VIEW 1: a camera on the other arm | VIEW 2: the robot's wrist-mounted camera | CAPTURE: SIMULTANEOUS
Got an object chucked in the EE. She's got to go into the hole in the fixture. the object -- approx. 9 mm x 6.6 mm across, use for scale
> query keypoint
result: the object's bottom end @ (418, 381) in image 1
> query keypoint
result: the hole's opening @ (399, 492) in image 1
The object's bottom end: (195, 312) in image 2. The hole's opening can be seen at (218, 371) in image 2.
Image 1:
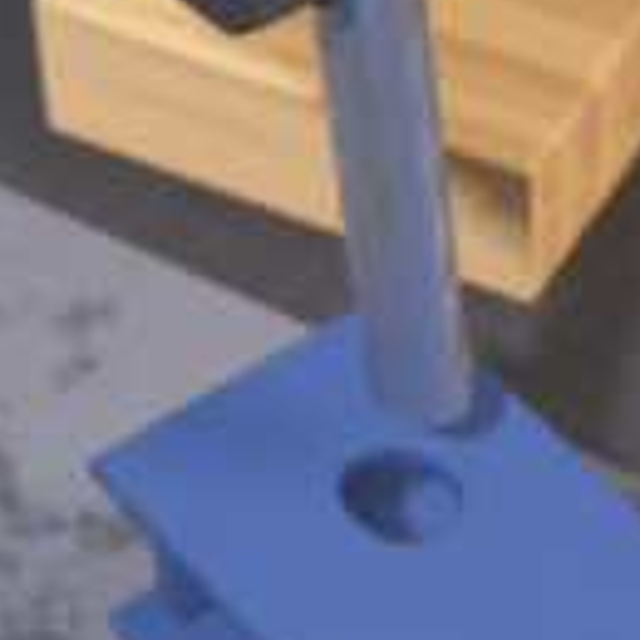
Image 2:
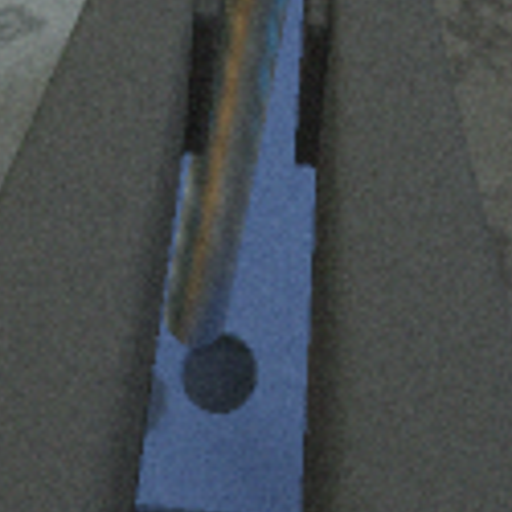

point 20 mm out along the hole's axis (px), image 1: (391, 298)
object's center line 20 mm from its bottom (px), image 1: (393, 190)
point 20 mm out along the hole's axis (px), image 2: (232, 215)
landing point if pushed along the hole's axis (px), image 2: (190, 378)
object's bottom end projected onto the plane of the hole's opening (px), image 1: (420, 462)
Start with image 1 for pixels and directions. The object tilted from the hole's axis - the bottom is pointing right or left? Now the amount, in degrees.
4° right
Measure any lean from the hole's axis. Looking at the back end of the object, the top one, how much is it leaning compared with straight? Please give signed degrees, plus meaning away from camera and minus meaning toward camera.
-3°
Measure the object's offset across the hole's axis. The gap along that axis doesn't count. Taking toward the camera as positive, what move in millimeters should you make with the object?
3 mm
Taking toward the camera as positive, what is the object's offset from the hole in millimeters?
-3 mm
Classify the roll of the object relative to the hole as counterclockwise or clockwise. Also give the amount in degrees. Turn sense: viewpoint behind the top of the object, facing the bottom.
0°
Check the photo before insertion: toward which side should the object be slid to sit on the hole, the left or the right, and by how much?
The left, 2 mm
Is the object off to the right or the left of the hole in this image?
The right
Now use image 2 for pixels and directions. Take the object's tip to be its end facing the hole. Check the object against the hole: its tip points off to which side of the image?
Left
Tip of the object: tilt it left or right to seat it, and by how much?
Right by 5°
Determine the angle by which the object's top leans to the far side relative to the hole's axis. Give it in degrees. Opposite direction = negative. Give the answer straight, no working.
0
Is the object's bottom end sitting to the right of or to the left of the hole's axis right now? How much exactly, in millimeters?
3 mm left
